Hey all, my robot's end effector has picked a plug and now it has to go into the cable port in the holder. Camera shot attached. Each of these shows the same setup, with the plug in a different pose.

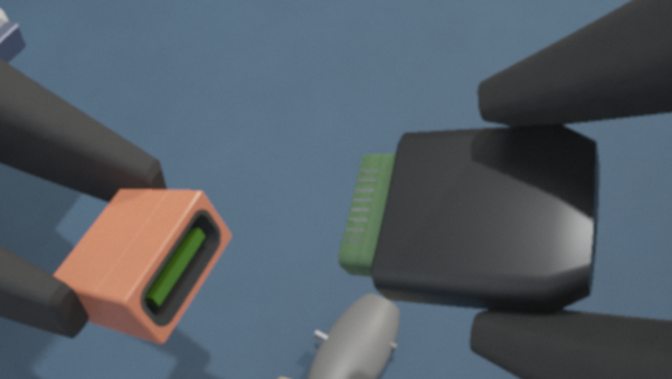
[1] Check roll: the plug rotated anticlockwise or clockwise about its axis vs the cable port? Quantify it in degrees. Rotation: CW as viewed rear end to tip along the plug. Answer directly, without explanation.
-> Anticlockwise, 18 degrees
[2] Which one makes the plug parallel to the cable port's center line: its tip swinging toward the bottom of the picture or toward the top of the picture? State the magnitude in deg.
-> 0 degrees
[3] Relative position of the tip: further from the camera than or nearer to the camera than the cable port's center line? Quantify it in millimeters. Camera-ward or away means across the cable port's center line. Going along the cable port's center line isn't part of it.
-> Further, 14.1 mm
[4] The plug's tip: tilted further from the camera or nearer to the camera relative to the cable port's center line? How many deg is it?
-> 0 degrees

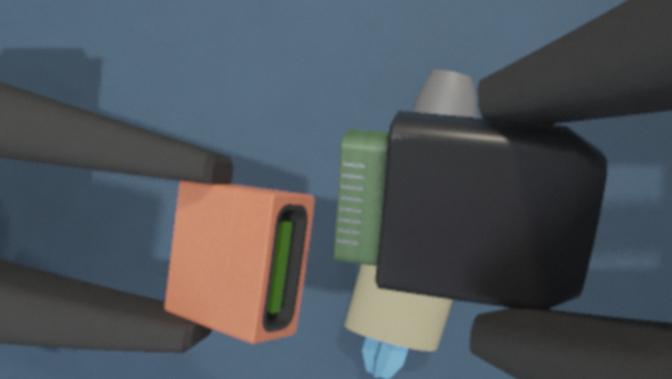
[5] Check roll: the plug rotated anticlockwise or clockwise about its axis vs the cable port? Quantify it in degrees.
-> Anticlockwise, 18 degrees
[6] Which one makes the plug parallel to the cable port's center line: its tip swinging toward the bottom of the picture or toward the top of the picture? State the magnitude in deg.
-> Up, 2 degrees
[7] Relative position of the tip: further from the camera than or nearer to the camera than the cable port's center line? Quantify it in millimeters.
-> Nearer, 6.6 mm
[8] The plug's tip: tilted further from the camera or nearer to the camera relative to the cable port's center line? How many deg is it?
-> Nearer, 21 degrees
